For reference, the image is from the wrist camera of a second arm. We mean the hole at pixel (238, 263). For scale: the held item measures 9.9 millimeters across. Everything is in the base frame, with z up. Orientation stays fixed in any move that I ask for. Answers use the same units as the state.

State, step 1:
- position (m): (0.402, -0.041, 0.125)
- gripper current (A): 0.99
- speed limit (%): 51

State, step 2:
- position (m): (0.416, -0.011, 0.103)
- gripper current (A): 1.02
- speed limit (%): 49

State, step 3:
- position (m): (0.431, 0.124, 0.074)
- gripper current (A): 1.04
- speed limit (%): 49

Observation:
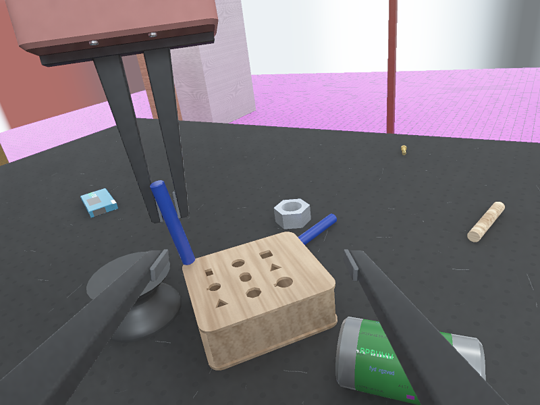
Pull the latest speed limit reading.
49%

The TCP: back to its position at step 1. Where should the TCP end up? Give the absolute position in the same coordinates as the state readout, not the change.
(0.402, -0.041, 0.125)
